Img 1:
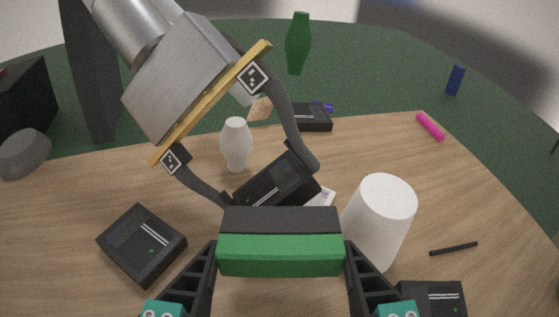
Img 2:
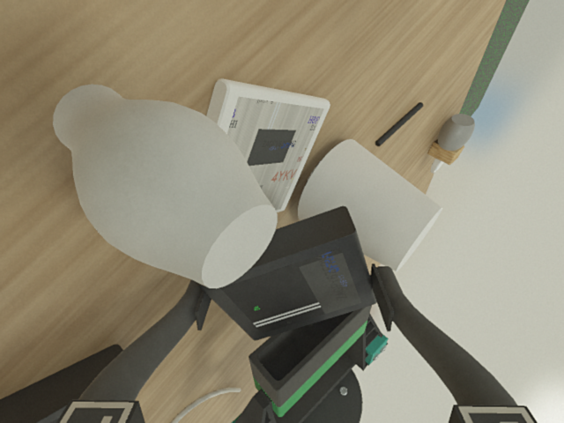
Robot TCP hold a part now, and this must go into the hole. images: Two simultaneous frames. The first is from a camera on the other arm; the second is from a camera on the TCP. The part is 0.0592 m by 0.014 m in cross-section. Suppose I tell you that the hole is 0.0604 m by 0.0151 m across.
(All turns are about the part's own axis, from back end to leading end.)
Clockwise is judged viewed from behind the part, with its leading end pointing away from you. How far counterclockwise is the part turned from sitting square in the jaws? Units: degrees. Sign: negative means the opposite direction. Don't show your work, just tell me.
+10
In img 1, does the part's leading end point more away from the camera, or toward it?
Toward
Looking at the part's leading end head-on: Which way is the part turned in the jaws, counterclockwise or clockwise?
Clockwise
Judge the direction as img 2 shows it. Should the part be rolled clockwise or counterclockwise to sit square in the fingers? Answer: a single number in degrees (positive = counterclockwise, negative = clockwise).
-10
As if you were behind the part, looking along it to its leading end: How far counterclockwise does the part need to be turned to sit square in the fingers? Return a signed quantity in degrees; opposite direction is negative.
-10
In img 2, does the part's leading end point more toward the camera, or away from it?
Away
